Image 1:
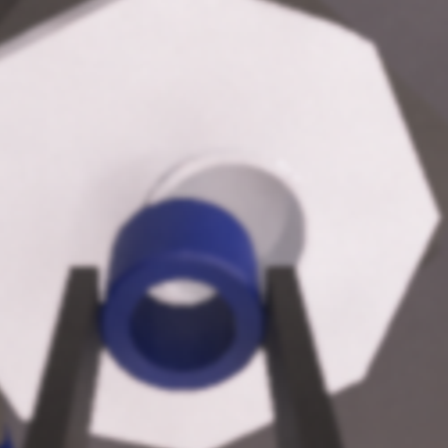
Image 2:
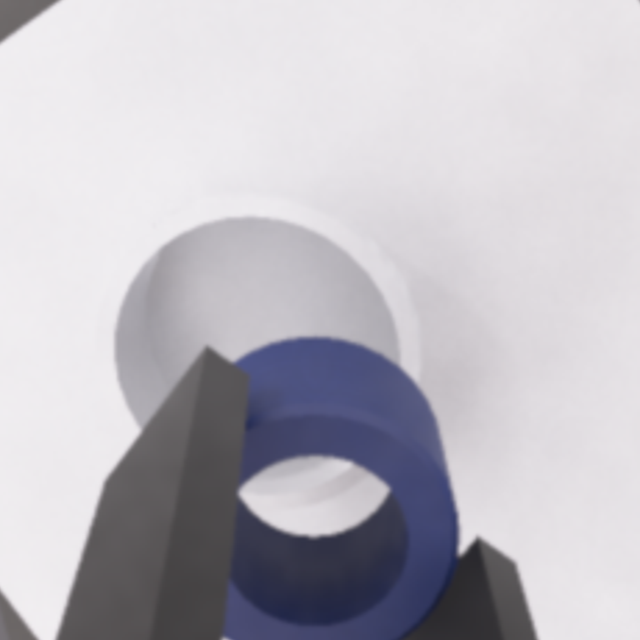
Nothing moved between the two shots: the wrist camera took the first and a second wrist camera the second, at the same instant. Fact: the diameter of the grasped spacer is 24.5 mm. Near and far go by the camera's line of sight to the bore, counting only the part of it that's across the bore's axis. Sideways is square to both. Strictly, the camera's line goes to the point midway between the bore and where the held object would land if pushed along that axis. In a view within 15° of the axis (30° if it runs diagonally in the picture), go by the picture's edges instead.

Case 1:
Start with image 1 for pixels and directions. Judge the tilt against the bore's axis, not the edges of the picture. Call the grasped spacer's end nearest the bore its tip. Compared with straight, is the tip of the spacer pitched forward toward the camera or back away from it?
The tip is pitched forward toward the camera.
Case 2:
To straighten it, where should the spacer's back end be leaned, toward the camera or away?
It should be leaned toward the camera.
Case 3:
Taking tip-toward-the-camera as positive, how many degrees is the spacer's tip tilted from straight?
2 degrees
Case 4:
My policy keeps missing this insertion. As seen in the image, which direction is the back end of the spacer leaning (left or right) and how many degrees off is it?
Left, 8 degrees
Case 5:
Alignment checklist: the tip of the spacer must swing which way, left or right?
left
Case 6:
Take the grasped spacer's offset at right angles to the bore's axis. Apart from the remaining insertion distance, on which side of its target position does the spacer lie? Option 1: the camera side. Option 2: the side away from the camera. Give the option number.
1
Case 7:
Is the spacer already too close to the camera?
Yes
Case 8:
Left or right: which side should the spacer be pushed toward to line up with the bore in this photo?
right
